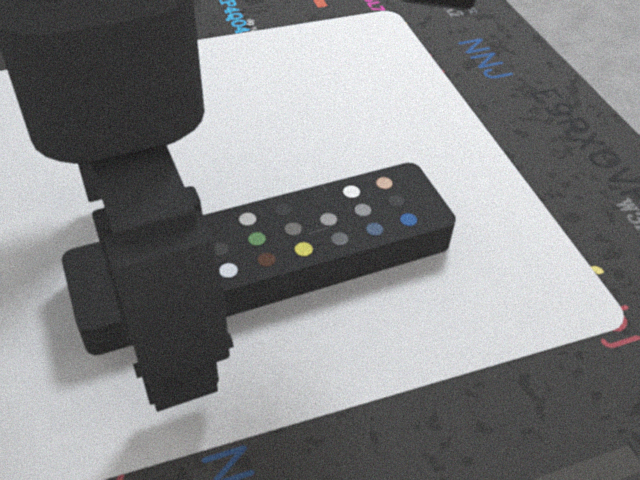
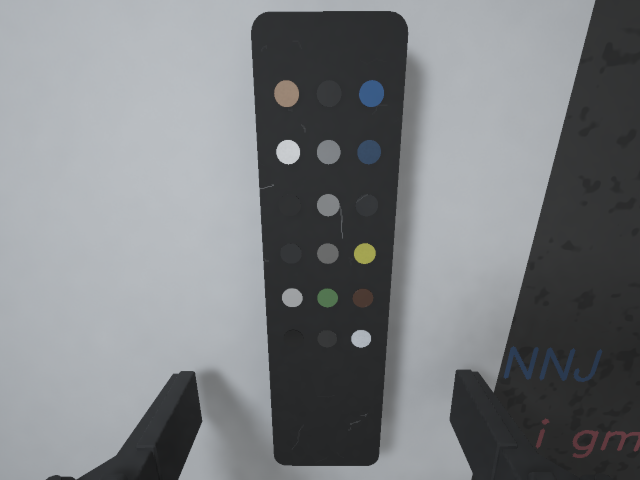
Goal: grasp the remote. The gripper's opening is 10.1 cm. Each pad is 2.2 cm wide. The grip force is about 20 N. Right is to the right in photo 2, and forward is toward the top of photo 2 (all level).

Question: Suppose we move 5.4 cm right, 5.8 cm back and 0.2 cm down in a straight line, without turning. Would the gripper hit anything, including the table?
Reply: Yes
